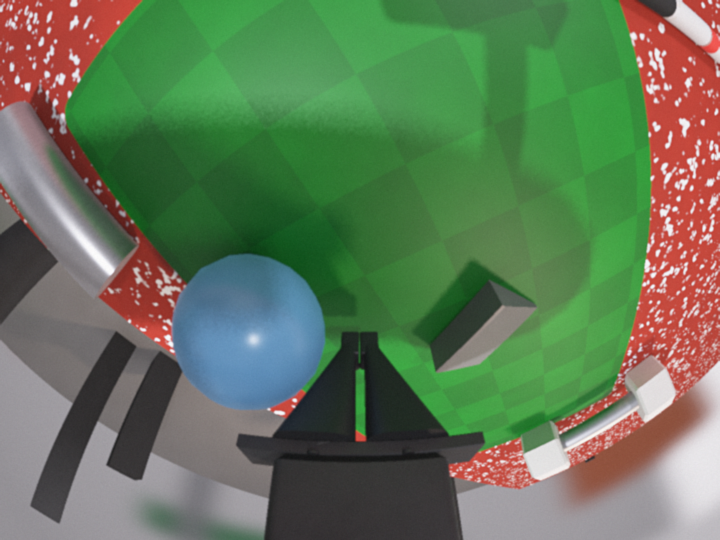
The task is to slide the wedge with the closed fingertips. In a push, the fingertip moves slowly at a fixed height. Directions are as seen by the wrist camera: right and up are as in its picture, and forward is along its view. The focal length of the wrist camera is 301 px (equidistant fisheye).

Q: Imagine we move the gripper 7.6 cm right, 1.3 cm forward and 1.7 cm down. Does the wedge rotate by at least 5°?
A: Yes.
